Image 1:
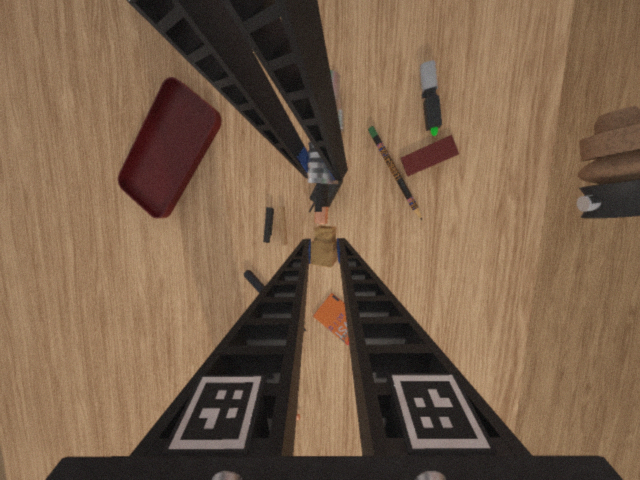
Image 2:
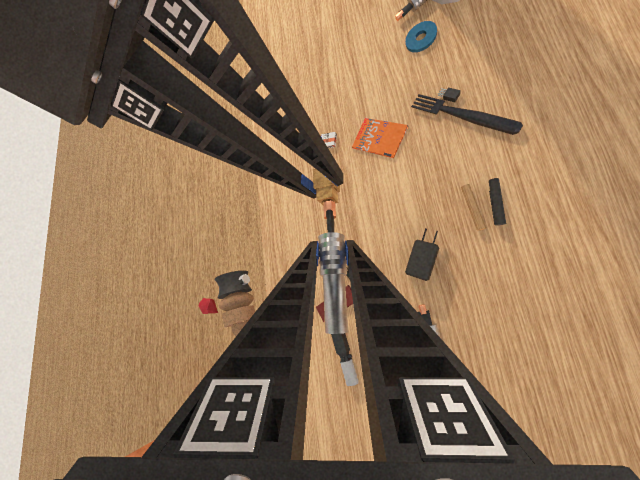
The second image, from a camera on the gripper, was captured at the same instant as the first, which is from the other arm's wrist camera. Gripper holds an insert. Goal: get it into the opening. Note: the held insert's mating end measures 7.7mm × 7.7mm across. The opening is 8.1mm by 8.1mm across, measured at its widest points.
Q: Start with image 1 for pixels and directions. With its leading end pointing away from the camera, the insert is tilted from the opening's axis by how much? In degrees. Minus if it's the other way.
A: 0.0
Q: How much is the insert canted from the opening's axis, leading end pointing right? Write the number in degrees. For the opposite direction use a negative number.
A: 0.0
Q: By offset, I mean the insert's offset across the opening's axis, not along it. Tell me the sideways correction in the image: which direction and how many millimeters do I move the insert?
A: Right, 3.3 mm
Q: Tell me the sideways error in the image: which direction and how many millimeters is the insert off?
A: Left, 3.3 mm
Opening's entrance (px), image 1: (325, 227)
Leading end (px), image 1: (320, 222)
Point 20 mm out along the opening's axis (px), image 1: (327, 195)
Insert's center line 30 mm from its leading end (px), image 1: (323, 172)
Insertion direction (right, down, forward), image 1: [-0.05, 0.97, 0.22]
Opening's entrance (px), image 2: (327, 201)
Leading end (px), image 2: (329, 203)
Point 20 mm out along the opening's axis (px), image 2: (329, 229)
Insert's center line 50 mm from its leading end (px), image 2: (333, 278)
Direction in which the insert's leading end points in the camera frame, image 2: [-0.04, -0.96, 0.26]
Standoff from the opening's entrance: 3.0 mm
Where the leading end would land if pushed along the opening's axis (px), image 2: (329, 198)
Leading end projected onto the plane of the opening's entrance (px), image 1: (320, 227)
